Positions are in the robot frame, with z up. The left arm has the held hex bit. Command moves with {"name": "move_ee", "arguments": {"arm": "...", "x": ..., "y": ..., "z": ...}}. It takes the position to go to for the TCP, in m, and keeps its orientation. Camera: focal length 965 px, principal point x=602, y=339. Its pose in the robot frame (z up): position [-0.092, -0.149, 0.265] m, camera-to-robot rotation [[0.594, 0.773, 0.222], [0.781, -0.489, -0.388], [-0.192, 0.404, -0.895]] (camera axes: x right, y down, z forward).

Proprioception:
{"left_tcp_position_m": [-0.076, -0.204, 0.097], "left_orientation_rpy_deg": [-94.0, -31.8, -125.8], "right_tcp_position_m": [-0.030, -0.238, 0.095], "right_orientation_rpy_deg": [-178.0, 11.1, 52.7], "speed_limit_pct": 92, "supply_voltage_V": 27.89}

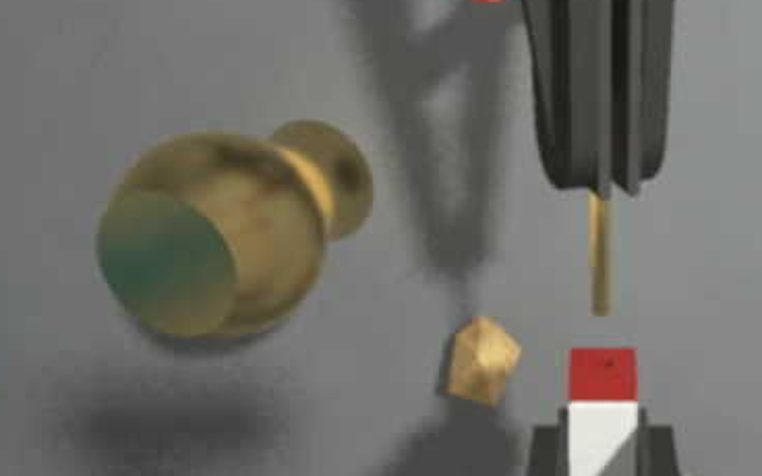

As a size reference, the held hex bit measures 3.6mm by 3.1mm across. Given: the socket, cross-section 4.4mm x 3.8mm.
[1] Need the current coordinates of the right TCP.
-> [-0.030, -0.238, 0.095]
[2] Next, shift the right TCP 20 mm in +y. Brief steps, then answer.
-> Now at [-0.030, -0.238, 0.095]
Move by [0.000, 0.020, 0.000]
x: -0.030 + 0.000 = -0.030
y: -0.238 + 0.020 = -0.218
z: 0.095 + 0.000 = 0.095
Answer: {"name": "move_ee", "arguments": {"arm": "right", "x": -0.030, "y": -0.218, "z": 0.095}}
